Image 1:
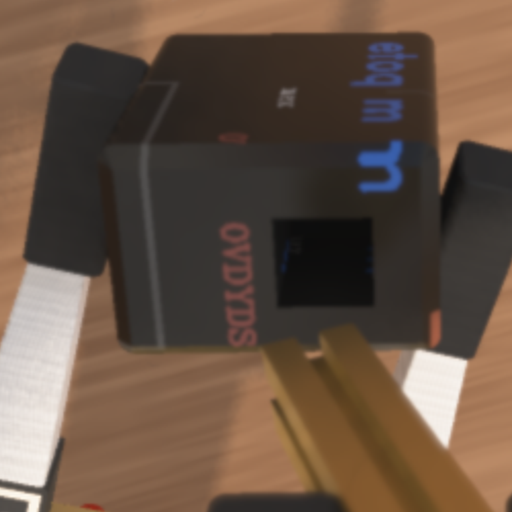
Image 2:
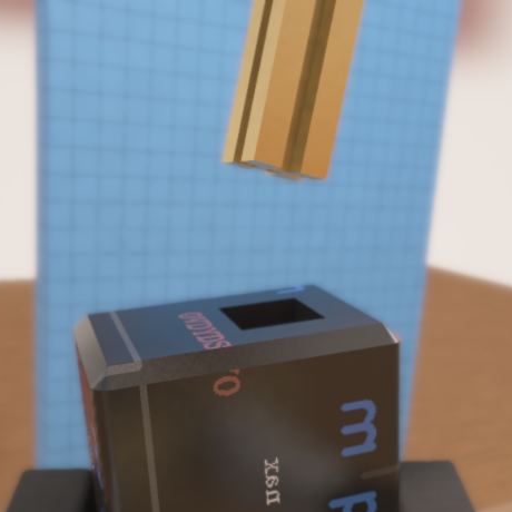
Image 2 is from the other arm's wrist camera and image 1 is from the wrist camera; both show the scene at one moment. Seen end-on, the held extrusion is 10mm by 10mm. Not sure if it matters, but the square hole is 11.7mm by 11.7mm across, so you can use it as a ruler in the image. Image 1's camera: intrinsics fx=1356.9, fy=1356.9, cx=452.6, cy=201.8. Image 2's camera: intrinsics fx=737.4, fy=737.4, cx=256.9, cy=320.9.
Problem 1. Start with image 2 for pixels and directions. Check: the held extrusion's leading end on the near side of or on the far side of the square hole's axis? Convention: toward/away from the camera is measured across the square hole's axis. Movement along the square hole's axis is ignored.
Near side

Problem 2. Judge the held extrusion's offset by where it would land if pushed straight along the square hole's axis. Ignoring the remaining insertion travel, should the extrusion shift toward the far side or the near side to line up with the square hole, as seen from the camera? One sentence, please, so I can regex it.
It should shift toward the far side.

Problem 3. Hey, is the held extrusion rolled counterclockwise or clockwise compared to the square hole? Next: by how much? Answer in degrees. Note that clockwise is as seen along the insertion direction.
Counterclockwise, 6°

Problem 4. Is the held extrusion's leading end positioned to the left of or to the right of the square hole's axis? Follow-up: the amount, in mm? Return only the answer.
Right, 1.2 mm

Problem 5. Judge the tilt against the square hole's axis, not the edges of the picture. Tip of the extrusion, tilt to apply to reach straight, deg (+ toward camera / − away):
-13°

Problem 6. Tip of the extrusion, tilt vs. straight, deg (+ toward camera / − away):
13°

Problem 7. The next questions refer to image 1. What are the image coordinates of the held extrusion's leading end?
(314, 377)

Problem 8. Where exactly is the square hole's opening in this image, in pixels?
(324, 263)

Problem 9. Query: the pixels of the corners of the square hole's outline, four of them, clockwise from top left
(271, 218), (372, 217), (375, 306), (276, 307)

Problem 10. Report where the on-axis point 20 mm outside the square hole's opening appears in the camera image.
(312, 347)

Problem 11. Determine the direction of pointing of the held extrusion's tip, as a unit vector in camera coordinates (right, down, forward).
[-0.33, -0.27, 0.91]

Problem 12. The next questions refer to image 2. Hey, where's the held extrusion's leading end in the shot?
(272, 171)

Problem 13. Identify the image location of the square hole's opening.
(270, 313)

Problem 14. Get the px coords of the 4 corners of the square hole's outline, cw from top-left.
(217, 308), (294, 297), (326, 318), (241, 330)

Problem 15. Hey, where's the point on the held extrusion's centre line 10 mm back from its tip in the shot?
(289, 91)

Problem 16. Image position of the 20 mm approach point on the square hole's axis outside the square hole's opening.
(262, 164)

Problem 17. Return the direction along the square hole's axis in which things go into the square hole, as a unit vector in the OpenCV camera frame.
[0.05, 0.95, 0.29]

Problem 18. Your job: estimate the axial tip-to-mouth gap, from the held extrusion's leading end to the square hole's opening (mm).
19.5 mm

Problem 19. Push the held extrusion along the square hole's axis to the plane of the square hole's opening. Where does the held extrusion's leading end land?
(279, 320)

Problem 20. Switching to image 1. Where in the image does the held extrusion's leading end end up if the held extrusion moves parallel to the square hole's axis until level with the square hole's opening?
(325, 292)
